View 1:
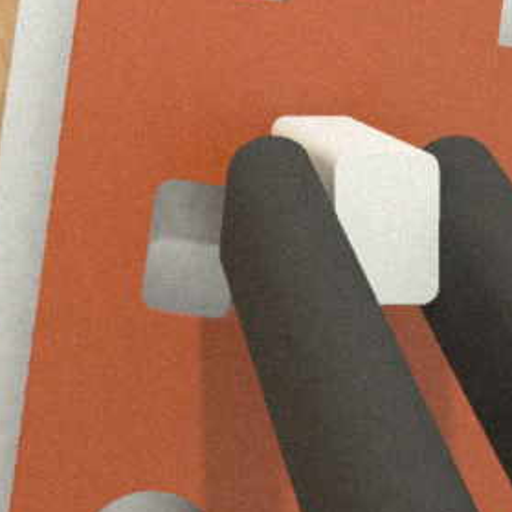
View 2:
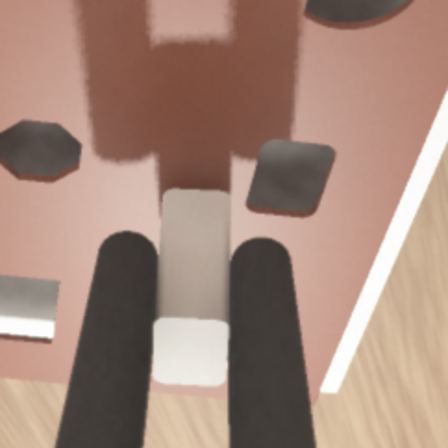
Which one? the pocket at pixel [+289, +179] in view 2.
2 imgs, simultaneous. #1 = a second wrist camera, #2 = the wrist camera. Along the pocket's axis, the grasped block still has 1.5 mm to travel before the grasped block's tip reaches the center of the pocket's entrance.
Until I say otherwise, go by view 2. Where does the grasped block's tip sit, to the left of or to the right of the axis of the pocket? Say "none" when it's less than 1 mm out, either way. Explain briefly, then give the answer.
Tip at (195, 224), pocket at (289, 179)
Gap along the axis ≈ 1.5 mm
Pushed straight in, it lands at (195, 217)
Its miss has a component of 95.9 px left
Scale that way ≈ 6.27 px/mm
Offset = 95.9 / 6.27 = 15.3 mm
So: Left
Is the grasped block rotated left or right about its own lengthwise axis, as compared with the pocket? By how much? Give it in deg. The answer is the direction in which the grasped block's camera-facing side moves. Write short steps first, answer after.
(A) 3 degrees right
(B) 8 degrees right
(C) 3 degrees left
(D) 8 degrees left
Across its tip, its midline runs from (162, 222) to (229, 225)
Matched to the pocket, that would run from (162, 219) to (228, 228)
So it's rolled about 8° left
So: D
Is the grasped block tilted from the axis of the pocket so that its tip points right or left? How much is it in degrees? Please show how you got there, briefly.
Tip at (195, 224)
20 mm back along its center line: (191, 322)
If it were straight, that would be at (197, 324)
The difference has a component of 5.4 px left
At about 6.68 px/mm, that's 5.4 / 6.68 = 0.8 mm
Its back end leans asin(0.8 / 20) = 2° that way, so its tip points right
So: 2 degrees right
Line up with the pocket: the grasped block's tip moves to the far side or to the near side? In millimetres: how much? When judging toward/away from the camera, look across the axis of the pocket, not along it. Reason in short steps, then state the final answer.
View 2: tip at (195, 224), pocket at (289, 179)
View 1: tip at (315, 180), pocket at (195, 250)
Let g be the gap along the axis, d the offset away from view 2's camera, and s the offset to the right in view 2
s ≈ -15.3 mm
In view 2 it looks 5.8 mm out along the axis: 0.72 g + 0.69 d + 0.04 s = 5.8
In view 1 it looks 1.1 mm out along the axis: 0.27 g - 0.84 d - 0.47 s = 1.1
Solving: g = 1.5 mm, d = 7.7 mm
So: 7.7 mm to the near side
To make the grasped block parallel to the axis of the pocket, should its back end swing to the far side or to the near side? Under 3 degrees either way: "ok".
ok
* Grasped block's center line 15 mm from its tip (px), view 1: (354, 206)
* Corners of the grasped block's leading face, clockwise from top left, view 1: (271, 116), (358, 116), (358, 244), (271, 244)
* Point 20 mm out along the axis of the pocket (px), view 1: (224, 291)
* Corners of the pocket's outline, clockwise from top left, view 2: (264, 137), (340, 146), (314, 219), (242, 211)
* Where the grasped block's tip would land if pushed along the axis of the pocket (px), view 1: (312, 178)
